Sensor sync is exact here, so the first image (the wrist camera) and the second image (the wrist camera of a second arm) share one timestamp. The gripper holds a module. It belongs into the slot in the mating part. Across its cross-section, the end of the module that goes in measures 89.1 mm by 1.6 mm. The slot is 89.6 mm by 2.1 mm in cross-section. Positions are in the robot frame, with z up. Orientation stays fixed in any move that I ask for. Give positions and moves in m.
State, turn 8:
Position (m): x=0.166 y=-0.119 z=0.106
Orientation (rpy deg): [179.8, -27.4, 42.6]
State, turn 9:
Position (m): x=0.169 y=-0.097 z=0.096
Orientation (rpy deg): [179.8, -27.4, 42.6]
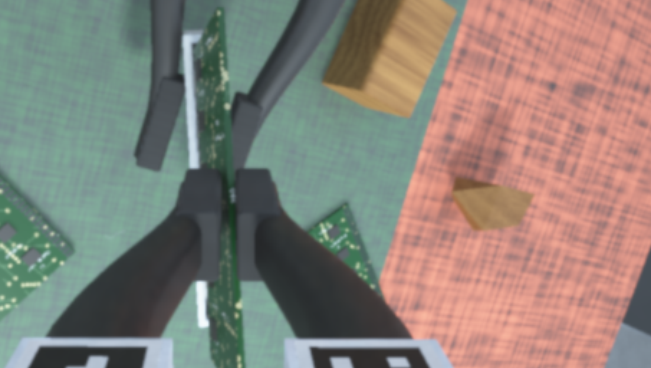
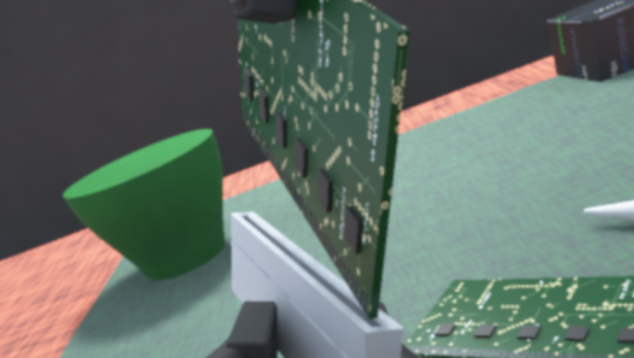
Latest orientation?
[179.8, -27.4, 42.6]

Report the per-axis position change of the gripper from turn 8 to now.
x=0.003 y=0.022 z=-0.010
